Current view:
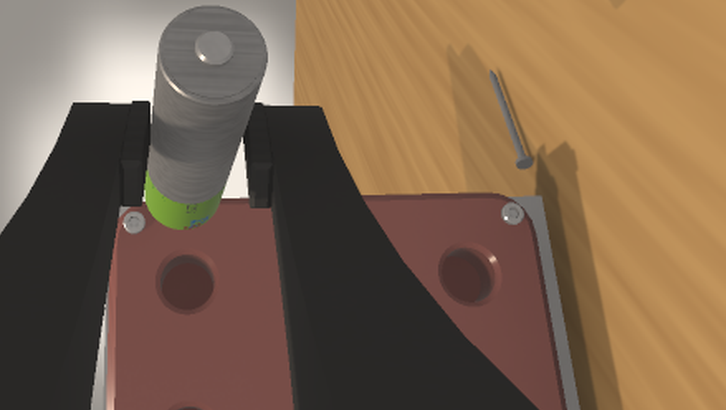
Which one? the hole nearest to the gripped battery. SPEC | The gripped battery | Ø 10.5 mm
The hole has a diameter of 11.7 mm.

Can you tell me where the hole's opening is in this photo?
[187, 281]
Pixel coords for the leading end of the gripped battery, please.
[182, 192]
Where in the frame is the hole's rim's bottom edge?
[187, 309]
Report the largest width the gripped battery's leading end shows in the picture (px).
73 px
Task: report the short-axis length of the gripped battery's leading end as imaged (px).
71 px
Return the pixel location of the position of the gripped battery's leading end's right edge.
[219, 194]
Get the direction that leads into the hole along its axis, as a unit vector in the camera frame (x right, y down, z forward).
[-0.02, 0.41, 0.91]
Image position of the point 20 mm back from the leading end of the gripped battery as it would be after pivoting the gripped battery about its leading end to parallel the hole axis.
[181, 151]
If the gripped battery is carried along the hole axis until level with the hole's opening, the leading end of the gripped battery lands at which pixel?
[186, 279]
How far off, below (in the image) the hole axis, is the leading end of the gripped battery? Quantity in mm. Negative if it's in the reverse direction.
0
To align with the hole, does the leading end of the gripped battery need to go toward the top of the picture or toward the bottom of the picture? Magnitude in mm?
0 mm
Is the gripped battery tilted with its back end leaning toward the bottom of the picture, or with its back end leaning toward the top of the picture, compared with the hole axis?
up
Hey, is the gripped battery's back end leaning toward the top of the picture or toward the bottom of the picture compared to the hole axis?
up
